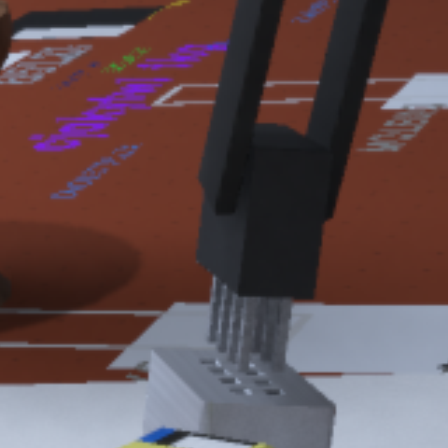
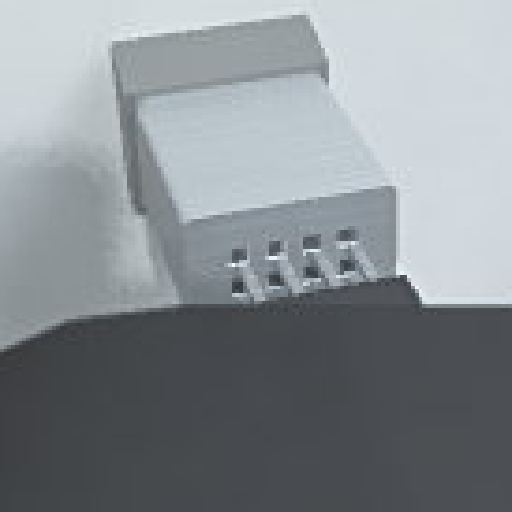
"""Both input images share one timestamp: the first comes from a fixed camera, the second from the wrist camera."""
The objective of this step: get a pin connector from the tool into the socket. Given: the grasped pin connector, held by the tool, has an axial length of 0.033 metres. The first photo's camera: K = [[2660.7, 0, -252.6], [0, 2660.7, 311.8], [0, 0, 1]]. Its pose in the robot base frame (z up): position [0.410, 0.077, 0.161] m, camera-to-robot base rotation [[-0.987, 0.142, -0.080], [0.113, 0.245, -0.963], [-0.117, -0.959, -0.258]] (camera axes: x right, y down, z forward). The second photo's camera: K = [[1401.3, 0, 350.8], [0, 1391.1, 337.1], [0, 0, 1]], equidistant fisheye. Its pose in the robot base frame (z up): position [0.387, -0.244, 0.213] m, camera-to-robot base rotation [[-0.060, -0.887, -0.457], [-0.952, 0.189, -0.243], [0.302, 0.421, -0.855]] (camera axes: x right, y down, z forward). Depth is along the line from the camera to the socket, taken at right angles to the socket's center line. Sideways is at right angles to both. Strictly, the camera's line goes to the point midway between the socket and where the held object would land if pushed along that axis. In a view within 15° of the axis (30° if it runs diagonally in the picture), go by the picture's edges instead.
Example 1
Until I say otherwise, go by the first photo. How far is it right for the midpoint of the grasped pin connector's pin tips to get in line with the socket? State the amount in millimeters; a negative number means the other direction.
0.0
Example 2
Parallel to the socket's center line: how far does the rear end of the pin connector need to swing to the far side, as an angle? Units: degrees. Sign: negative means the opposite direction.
0
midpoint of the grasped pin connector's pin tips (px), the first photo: (243, 356)
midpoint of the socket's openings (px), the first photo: (241, 376)
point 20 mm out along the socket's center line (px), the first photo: (258, 242)
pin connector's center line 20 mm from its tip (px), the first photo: (260, 221)
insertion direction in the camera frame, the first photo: [-0.08, 0.97, 0.24]
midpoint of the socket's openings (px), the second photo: (294, 262)
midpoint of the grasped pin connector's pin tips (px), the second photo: (300, 274)
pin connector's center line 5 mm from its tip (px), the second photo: (311, 295)
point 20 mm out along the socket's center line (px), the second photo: (338, 348)
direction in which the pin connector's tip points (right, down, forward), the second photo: [-0.31, -0.58, 0.75]
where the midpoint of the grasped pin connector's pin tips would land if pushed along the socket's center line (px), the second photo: (294, 262)
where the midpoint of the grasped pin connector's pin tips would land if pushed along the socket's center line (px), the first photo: (241, 376)
